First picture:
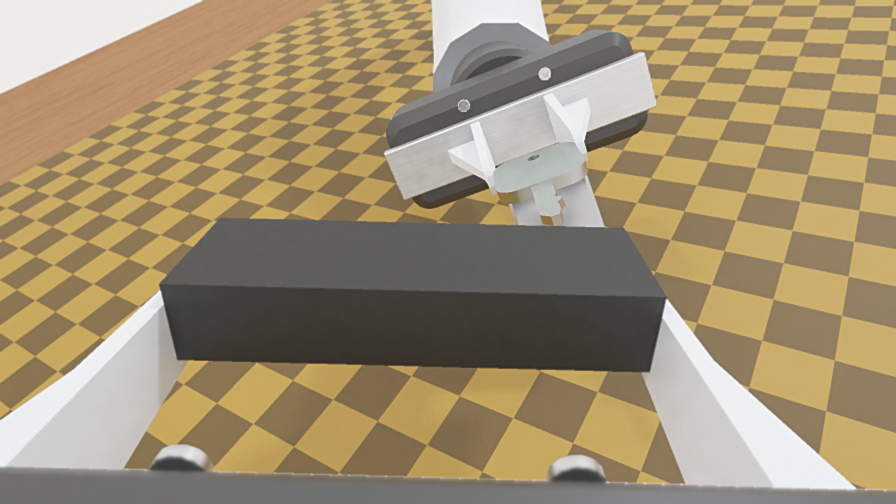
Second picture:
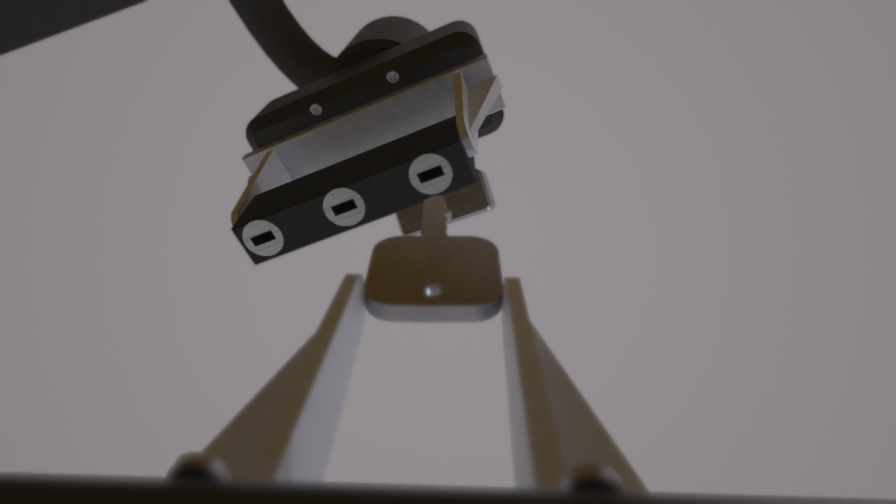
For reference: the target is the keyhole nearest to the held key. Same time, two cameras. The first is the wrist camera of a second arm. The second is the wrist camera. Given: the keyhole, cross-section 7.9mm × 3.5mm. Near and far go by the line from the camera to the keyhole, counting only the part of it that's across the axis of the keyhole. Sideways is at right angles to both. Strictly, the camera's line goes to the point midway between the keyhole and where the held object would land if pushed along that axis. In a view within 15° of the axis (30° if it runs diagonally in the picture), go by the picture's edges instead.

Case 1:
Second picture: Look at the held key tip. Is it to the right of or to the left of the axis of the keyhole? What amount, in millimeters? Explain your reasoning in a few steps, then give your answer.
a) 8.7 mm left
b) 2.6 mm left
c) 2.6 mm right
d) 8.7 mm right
Tip at (438, 200), keyhole at (430, 174)
Gap along the axis ≈ 26.6 mm
Pushed straight in, it lands at (440, 162)
Its miss has a component of 8.7 px to the right
Scale that way ≈ 3.34 px/mm
Offset = 8.7 / 3.34 = 2.6 mm
Answer: c
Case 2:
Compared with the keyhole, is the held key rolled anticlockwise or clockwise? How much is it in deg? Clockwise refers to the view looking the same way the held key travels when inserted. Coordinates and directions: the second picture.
22 degrees clockwise
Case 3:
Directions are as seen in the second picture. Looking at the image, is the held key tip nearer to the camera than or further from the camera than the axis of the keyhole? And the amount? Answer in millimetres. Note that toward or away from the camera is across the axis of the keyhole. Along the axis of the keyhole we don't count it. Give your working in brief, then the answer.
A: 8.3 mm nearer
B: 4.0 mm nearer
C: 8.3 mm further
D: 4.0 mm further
Tip at (438, 200), keyhole at (430, 174)
Gap along the axis ≈ 26.6 mm
Pushed straight in, it lands at (440, 162)
Its miss has a component of 12.6 px nearer to the camera
Scale that way ≈ 3.13 px/mm
Offset = 12.6 / 3.13 = 4.0 mm
Answer: B
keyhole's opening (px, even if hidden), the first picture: (558, 261)
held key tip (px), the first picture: (556, 219)
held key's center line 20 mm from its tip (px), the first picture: (545, 190)
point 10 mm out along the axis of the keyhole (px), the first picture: (551, 240)
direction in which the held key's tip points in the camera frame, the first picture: [-0.02, 0.45, -0.89]
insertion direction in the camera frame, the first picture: [-0.02, 0.45, -0.89]
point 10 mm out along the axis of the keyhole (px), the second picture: (429, 187)
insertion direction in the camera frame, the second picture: [0.01, -0.50, 0.86]
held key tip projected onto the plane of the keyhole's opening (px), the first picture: (577, 272)
